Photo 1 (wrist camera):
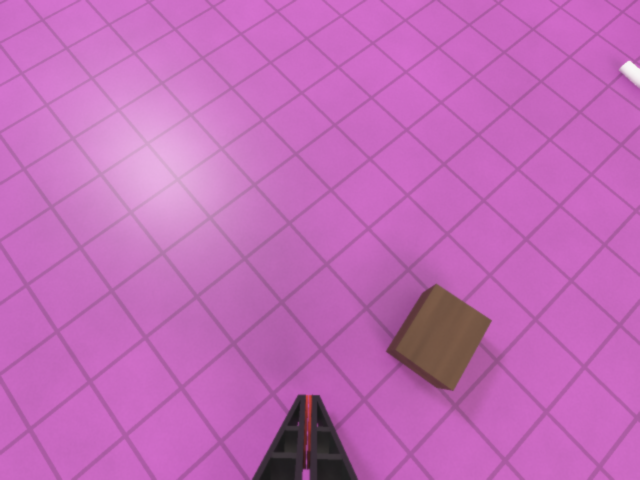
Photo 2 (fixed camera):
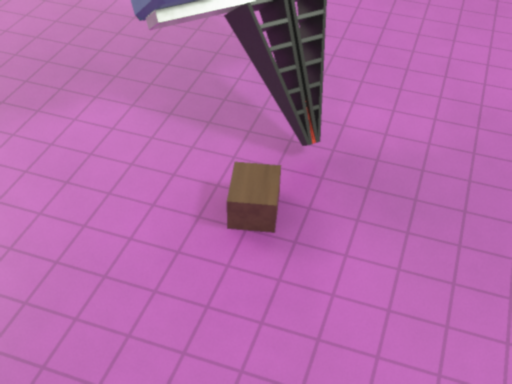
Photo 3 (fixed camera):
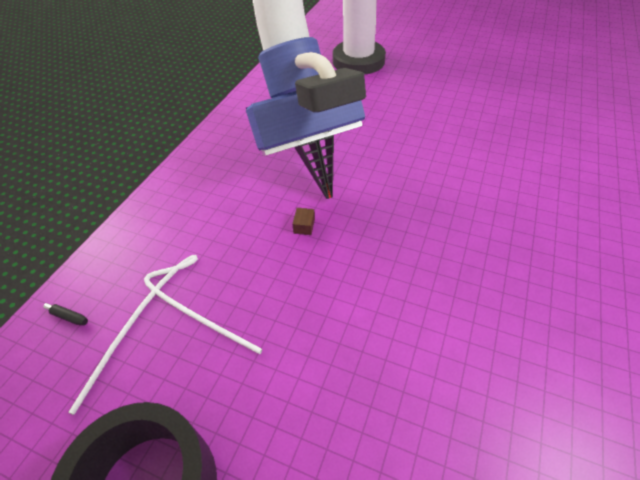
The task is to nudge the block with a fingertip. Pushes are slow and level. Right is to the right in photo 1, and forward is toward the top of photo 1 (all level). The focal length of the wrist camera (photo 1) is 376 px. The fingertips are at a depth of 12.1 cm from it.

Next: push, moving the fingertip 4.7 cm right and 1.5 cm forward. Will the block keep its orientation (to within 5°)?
No.

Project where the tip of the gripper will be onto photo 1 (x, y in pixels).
(447, 353)
